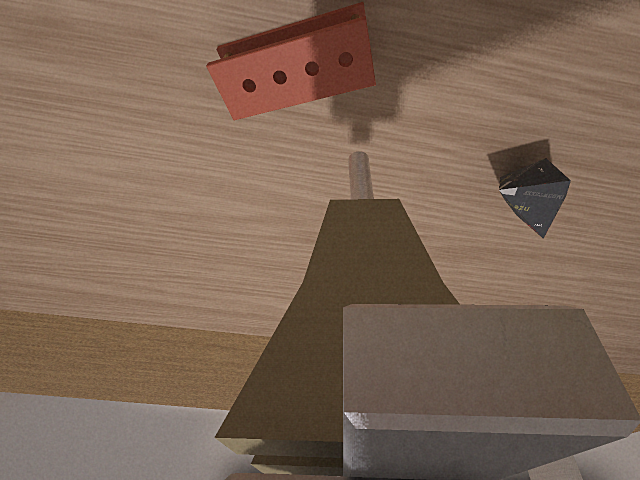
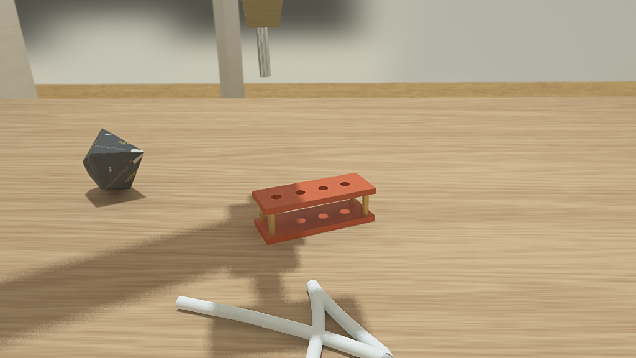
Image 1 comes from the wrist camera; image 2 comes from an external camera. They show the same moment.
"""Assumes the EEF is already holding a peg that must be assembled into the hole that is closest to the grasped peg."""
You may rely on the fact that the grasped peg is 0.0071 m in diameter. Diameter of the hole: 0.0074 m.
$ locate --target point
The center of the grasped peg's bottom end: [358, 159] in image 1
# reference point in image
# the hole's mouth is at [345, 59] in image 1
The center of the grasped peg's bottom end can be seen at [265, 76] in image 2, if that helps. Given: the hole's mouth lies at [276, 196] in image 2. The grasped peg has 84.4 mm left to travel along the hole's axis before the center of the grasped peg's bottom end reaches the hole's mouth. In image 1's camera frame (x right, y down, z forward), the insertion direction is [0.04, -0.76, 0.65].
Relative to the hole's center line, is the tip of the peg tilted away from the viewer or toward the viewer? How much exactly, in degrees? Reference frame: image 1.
2° toward
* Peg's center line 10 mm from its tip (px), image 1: [360, 179]
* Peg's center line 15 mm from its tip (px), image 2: [263, 51]
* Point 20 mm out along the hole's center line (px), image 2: [275, 170]
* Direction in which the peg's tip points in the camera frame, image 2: [0.04, 0.93, 0.37]
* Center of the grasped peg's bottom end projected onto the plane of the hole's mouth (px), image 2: [271, 197]
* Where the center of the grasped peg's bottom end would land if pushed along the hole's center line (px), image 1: [352, 59]

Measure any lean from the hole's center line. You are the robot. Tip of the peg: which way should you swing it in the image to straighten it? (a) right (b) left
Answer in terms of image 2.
b

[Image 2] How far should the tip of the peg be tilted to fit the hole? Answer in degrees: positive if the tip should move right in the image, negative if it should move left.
-2°

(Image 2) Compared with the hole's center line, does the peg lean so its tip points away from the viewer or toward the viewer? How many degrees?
2° toward
